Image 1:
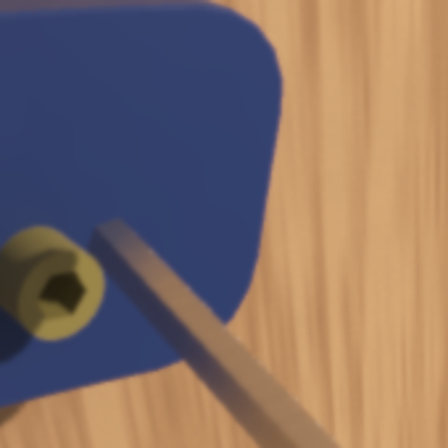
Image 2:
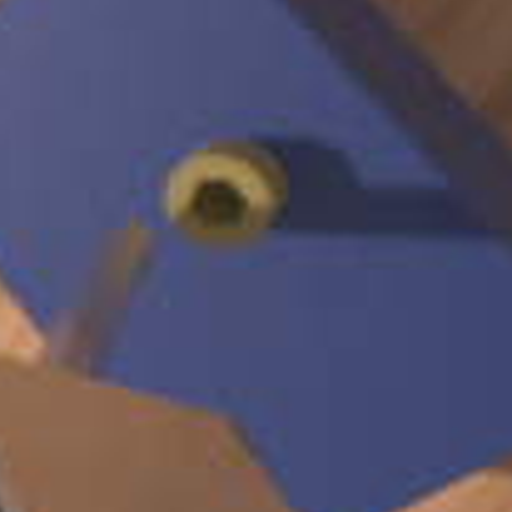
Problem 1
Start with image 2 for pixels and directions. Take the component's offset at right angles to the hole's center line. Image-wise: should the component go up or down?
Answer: Up
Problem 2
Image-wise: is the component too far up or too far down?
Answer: Too far down
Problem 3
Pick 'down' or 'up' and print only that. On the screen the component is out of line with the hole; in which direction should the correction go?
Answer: up
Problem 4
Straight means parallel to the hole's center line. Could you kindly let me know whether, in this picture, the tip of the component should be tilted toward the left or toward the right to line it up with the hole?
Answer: The tip should be tilted toward the right.
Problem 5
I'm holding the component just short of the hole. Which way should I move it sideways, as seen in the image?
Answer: Right.
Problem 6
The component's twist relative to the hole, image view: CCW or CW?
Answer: CCW
